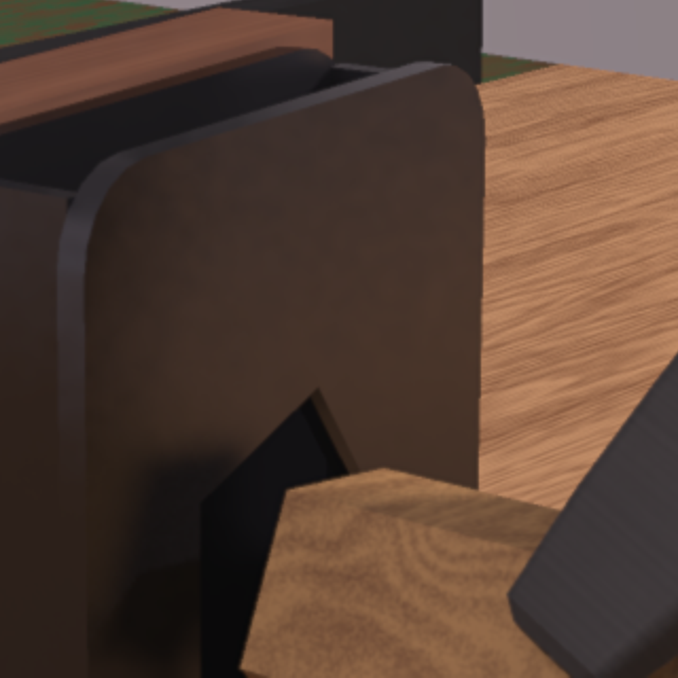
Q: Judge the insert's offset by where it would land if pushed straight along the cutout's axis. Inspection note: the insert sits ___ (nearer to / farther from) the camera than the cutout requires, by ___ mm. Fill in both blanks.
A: Nearer to, 6.3 mm
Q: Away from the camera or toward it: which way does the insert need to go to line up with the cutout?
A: away
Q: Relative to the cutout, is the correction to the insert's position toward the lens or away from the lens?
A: Away from the lens
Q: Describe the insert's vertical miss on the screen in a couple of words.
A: Too far down
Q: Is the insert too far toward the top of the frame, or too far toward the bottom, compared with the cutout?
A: Too far toward the bottom
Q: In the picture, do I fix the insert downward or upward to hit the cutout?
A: Fix it upward in the picture.
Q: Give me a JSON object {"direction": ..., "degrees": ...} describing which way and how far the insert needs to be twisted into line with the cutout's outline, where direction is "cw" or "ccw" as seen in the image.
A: {"direction": "ccw", "degrees": 26}
